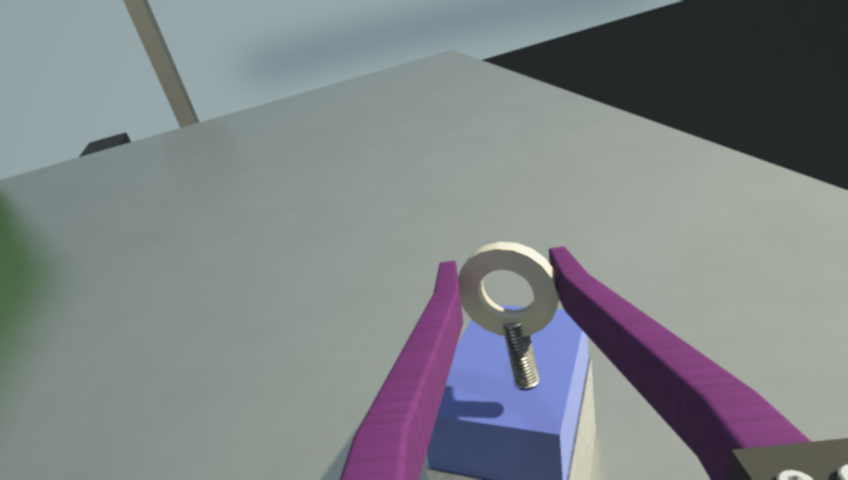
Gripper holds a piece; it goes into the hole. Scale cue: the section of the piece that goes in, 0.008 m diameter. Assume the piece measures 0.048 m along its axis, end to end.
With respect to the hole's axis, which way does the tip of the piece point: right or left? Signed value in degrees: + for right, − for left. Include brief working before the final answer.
Tip at (527, 380)
30 mm back along its center line: (509, 299)
If it were straight, that would be at (519, 298)
The difference has a component of 10.0 px left
At about 3.4 px/mm, that's 10.0 / 3.4 = 2.9 mm
Its rear end leans asin(2.9 / 30) = 6° that way, so its tip points right
=> 6

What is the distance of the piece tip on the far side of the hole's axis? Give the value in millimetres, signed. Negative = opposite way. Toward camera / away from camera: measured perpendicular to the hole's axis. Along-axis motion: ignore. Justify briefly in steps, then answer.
Tip at (527, 380), hole at (524, 382)
Gap along the axis ≈ 12.3 mm
Pushed straight in, it lands at (529, 411)
Its miss has a component of 29.5 px closer to the camera
Scale that way ≈ 1.94 px/mm
Offset = 29.5 / 1.94 = 15.2 mm
=> -15.2
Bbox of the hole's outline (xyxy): [512, 374, 537, 390]
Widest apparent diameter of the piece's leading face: 24 px
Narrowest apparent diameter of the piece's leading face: 15 px
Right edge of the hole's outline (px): (537, 381)
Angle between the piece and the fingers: 90°
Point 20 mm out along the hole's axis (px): (520, 334)
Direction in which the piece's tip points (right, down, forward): [0.24, 0.90, 0.36]
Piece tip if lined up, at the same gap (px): (522, 353)
